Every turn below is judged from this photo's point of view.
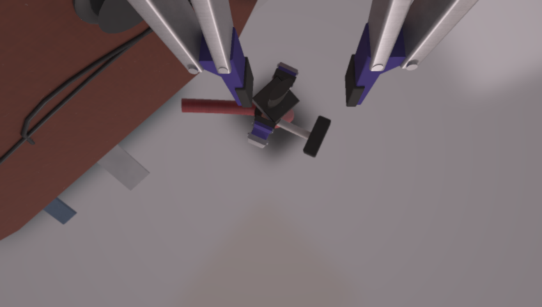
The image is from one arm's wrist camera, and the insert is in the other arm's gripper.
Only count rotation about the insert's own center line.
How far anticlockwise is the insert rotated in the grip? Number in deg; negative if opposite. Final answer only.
-24
